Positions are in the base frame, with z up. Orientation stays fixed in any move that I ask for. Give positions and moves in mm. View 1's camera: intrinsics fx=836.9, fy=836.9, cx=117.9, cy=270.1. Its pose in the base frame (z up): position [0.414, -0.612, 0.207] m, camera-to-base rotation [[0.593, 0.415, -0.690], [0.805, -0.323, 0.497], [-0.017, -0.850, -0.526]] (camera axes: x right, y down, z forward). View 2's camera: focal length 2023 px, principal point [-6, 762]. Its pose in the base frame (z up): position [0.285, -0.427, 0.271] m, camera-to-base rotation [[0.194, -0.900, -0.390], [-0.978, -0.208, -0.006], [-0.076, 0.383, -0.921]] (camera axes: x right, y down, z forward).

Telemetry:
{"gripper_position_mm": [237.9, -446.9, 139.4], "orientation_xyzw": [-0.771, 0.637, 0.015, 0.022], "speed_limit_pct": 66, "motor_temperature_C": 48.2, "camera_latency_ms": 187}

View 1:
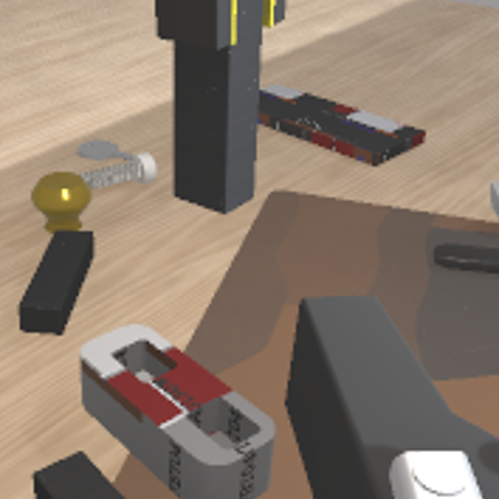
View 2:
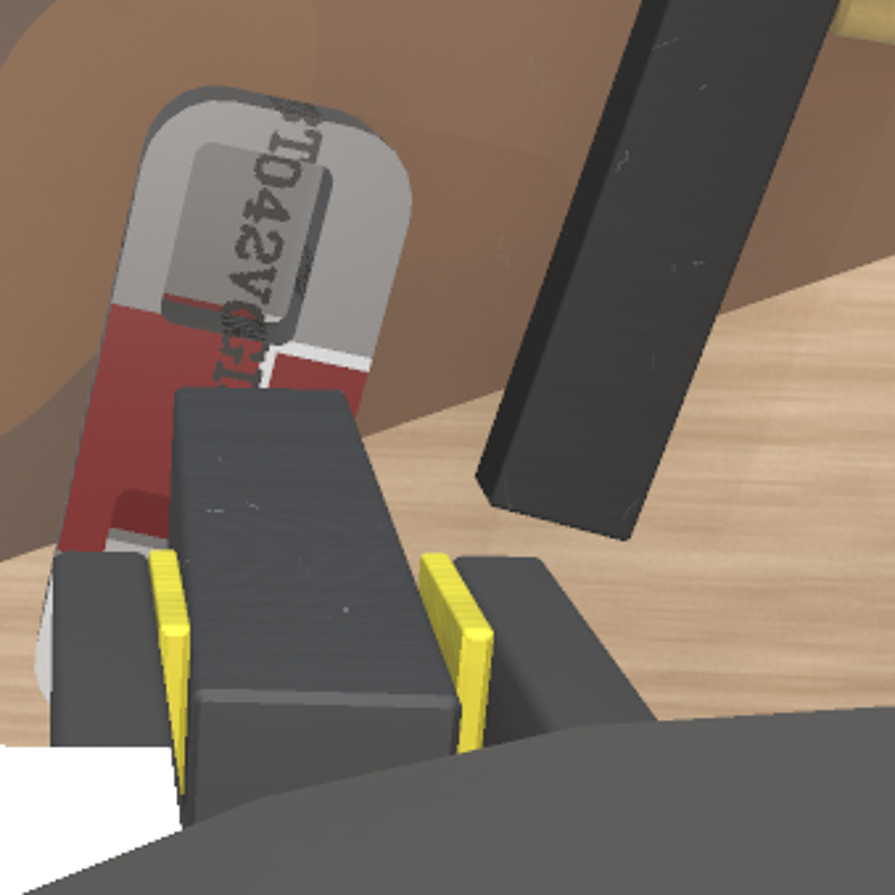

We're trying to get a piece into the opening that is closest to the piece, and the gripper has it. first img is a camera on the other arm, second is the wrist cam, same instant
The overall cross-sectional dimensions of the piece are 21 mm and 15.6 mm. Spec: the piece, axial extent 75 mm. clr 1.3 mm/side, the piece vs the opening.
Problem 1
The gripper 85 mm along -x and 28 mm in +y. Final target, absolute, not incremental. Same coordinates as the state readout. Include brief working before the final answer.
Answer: Now at [237.9, -446.9, 139.4]
Move by [-85.0, 28.0, 0.0]
x: 237.9 - 85.0 = 152.9
y: -446.9 + 28.0 = -418.9
z: 139.4 + 0.0 = 139.4
So: [152.9, -418.9, 139.4]

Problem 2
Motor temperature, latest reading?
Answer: 48.2 C
